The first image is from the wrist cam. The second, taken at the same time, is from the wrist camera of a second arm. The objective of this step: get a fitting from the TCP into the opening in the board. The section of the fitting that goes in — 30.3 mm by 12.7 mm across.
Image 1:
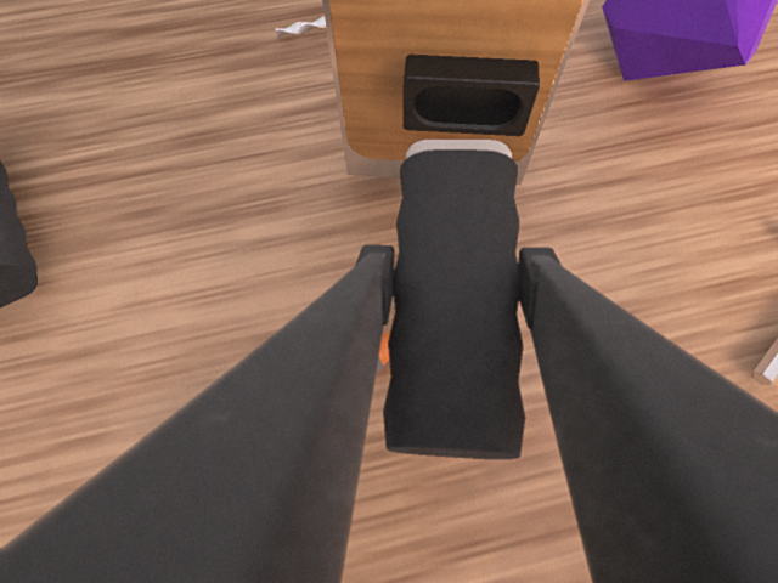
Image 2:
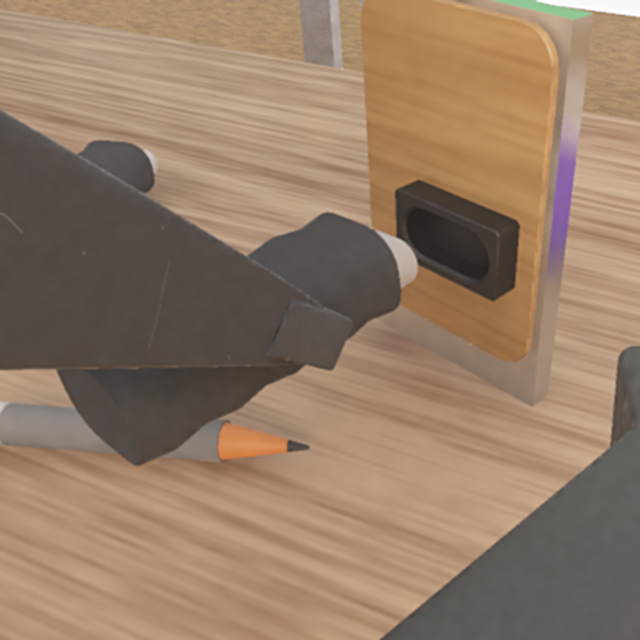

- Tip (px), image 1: [458, 153]
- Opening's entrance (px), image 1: [466, 109]
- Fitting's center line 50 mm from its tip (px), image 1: [454, 316]
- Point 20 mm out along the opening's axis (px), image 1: [465, 159]
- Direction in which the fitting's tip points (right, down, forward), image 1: [0.07, -0.93, 0.37]
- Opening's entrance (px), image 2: [443, 244]
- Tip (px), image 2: [379, 250]
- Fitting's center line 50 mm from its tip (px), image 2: [228, 334]
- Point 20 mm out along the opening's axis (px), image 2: [395, 270]
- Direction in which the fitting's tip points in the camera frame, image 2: [0.64, -0.48, 0.61]
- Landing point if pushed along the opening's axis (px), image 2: [436, 221]
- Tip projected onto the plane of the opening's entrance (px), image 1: [460, 92]
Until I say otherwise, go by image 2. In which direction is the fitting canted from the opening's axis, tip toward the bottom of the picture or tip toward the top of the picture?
Up
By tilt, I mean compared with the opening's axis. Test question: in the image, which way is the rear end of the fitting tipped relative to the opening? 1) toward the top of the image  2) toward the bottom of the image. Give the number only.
2
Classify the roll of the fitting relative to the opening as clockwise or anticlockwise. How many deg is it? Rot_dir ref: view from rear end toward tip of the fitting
Anticlockwise, 3.4°
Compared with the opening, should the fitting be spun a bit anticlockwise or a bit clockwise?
clockwise
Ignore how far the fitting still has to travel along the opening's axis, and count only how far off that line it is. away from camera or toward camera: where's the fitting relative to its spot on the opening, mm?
toward camera, 2.0 mm
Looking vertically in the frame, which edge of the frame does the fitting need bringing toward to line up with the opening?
The bottom edge
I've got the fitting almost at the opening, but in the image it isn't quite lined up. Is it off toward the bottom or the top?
top
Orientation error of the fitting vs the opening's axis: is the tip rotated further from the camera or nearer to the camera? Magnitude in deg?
Nearer, 0.8°
